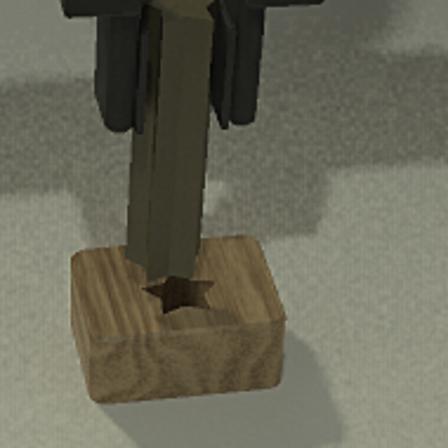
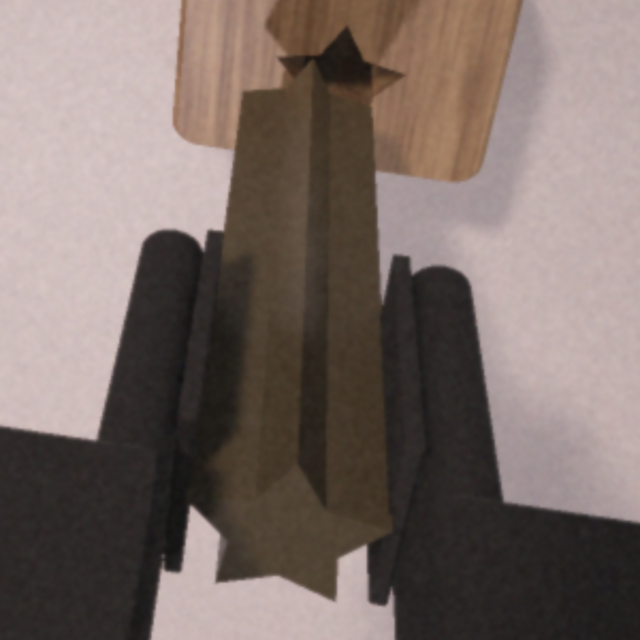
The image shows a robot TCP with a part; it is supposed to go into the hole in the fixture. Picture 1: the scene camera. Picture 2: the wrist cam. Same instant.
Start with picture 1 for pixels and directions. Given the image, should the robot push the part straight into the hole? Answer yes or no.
No. Shift the part 4.2 mm right and 1.1 mm farther from the camera. Then guide it straight in.
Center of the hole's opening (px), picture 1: [180, 292]
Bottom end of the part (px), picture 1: [164, 262]
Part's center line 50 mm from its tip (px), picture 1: [176, 79]
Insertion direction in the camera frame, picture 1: [0.04, 0.77, 0.64]
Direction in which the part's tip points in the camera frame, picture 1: [0.00, 0.78, 0.62]
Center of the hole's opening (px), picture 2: [337, 83]
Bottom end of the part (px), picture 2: [304, 116]
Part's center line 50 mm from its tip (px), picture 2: [292, 379]
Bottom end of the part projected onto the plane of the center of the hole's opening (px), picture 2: [308, 80]
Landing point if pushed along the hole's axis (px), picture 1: [163, 294]
